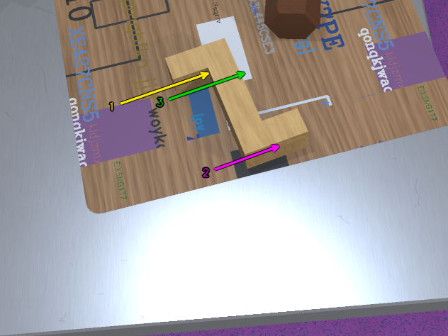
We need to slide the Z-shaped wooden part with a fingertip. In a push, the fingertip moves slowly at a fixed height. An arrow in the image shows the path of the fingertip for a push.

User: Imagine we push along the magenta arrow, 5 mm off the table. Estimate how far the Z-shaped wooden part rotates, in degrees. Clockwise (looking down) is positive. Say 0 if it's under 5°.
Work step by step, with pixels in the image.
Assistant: The push goes from (215, 169) to (278, 146).
In the image, it goes mostly right.
The center of mass is at (235, 101). Projected to the push's height, it's at (236, 107).
The push's line passes below the center of mass.
Pushing right, below the center of mass, turns it counterclockwise.
Answer: -24
